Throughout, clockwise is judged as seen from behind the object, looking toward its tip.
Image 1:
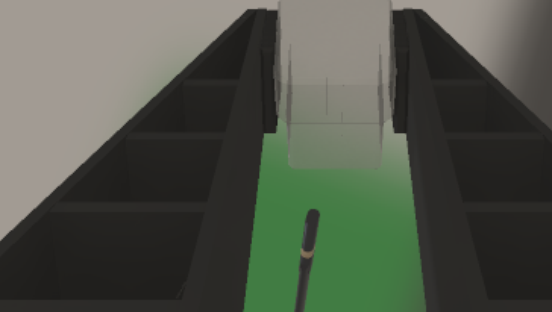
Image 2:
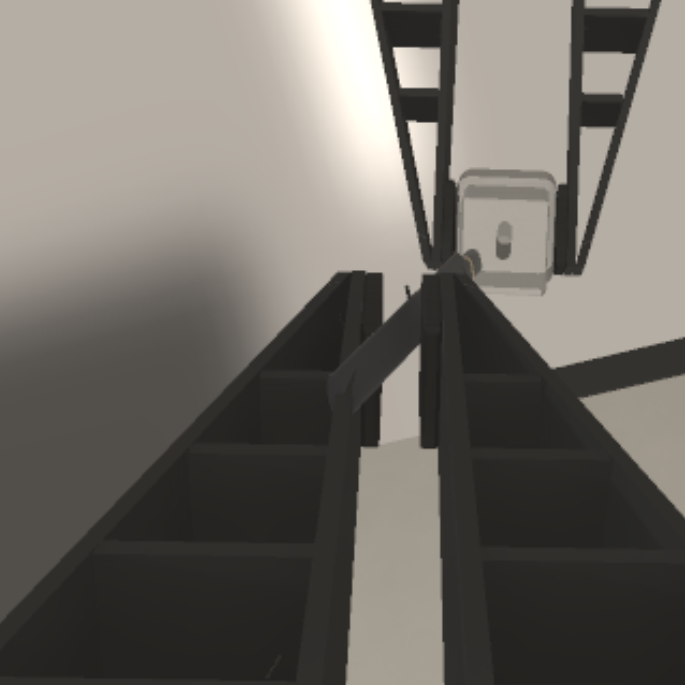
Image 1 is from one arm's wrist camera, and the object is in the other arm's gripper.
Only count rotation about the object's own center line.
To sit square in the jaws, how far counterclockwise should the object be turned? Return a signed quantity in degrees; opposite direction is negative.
-13
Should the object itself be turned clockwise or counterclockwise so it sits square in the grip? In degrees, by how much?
Clockwise, 13°
